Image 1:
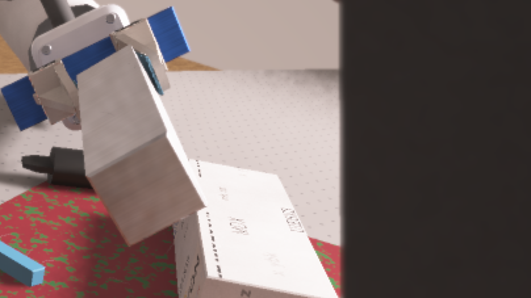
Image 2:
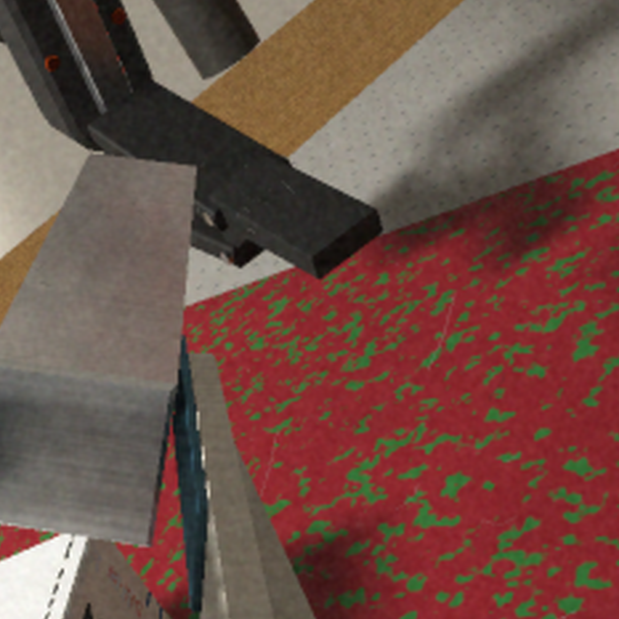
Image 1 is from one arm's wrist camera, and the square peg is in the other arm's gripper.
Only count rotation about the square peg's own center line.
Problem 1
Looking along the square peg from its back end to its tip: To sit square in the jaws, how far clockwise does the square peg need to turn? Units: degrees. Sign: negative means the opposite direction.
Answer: -6.1
